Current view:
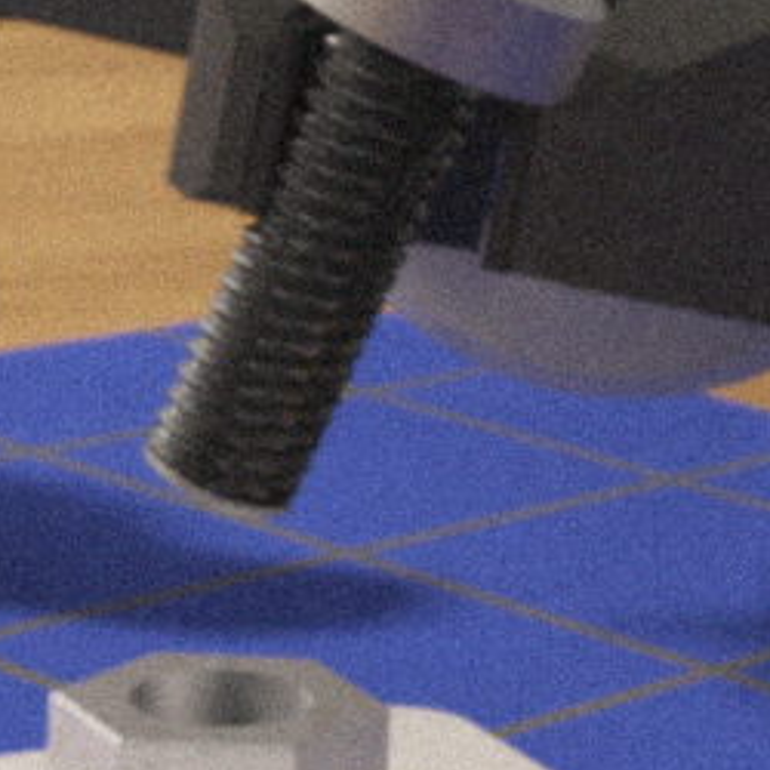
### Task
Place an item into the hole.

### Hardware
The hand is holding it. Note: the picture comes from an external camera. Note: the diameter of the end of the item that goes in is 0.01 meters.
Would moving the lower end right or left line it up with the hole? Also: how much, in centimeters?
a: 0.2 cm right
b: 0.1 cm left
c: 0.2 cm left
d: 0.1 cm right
d

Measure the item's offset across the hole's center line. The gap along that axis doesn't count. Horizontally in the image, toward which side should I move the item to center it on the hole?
The right.

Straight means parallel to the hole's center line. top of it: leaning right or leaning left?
right

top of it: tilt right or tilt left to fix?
left

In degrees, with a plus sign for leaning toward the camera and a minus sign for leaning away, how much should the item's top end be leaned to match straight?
-5.1°

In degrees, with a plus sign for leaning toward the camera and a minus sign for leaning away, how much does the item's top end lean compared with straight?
+5.1°

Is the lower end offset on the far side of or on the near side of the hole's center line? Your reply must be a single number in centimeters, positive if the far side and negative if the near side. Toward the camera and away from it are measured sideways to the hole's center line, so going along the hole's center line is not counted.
0.1

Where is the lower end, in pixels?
[215, 482]

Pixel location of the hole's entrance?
[221, 697]

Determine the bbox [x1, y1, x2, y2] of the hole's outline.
[128, 669, 312, 726]

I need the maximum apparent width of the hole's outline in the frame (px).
184 px

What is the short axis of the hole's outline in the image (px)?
57 px

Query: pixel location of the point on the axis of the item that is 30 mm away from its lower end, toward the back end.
[414, 49]

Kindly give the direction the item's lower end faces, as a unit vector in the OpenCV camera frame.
[-0.45, 0.86, 0.23]

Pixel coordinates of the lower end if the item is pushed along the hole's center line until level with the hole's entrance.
[209, 693]

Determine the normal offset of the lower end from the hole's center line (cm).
0.1 cm
